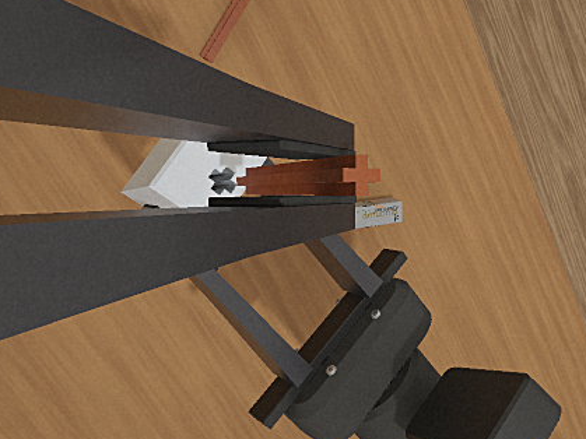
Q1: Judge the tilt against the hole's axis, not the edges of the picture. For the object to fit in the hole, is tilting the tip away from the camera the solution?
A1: No

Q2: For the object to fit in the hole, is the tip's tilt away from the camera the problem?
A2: Yes

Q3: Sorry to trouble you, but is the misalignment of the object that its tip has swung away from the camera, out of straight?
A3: Yes

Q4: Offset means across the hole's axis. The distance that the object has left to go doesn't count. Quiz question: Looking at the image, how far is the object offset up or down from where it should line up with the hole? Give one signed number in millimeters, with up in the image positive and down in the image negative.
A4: -1.6 mm

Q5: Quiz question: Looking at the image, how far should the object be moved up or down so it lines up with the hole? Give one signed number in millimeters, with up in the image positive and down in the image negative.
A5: +1.6 mm

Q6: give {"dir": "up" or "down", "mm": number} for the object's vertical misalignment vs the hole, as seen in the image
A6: {"dir": "down", "mm": 1.6}

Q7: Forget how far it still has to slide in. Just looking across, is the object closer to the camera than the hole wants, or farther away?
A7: farther away

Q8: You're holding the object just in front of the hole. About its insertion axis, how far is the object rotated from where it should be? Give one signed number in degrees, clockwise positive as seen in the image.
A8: -36°

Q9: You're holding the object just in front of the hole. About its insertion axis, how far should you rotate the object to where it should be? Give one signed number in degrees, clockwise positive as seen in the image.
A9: +36°

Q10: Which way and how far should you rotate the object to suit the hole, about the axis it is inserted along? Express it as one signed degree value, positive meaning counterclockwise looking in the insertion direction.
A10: -36°
